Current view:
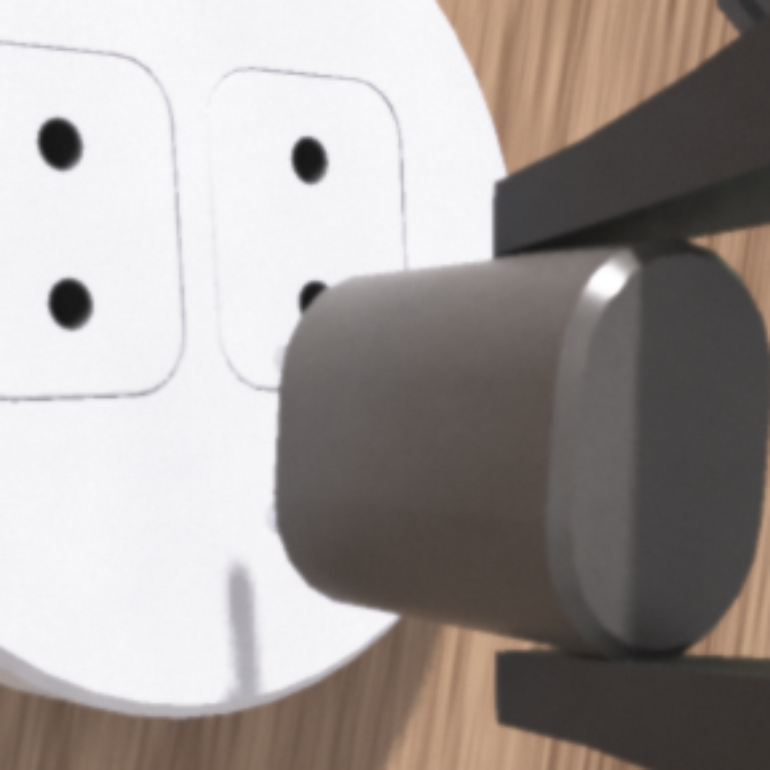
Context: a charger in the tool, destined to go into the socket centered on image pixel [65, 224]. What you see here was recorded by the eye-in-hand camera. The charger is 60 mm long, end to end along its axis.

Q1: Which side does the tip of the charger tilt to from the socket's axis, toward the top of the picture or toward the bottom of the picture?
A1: Up
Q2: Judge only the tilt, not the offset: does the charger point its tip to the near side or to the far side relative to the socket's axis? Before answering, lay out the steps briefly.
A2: If it were straight, the charger would be seen about 38° from end-on
It's seen about 34° from end-on
Its tail end leans 38 - 34 = 4° to the near side, so its tip points to the far side
Answer: Far side
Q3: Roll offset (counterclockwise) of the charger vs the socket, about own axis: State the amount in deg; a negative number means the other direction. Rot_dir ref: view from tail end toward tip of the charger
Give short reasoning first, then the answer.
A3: Across its tip, its midline runs from [277, 533] to [286, 342]
Matched to the socket, that would run from [283, 533] to [280, 342]
So it's rolled about 5° clockwise
Answer: -5
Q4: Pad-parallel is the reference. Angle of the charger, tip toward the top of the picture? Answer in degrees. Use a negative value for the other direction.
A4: +6
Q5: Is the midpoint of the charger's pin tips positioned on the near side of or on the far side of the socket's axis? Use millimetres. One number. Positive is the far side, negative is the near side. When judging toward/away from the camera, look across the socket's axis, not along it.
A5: +16.3
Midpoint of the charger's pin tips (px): [281, 438]
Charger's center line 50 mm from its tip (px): [588, 451]
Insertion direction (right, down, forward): [-0.54, -0.05, 0.84]
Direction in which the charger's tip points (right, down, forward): [-0.48, -0.11, 0.87]
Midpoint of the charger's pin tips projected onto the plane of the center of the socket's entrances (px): [213, 442]
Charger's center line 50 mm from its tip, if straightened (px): [615, 418]
